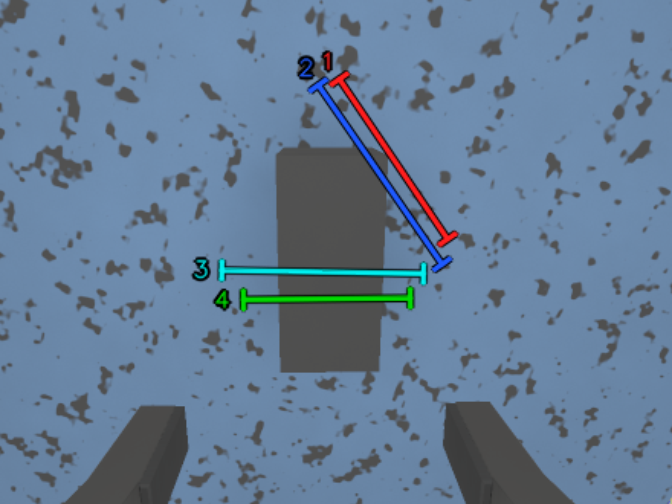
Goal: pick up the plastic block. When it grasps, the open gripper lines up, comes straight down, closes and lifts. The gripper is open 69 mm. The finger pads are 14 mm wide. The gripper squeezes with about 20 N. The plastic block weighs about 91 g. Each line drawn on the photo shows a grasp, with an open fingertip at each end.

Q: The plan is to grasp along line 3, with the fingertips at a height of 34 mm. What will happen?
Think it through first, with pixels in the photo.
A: Open fingertips: [221, 270] and [423, 273]
Way in: clear.
The fingers overlap it by 3 mm from their tips.
Width at the pads: 35 mm
Once gripped, the pads press on it head-on.
Weight: about 91 g
Center of mass: [328, 254], 2 mm horizontally from the middle of where it's gripped
The pads can hold that.
Answer: It's held firmly, and lifts cleanly.
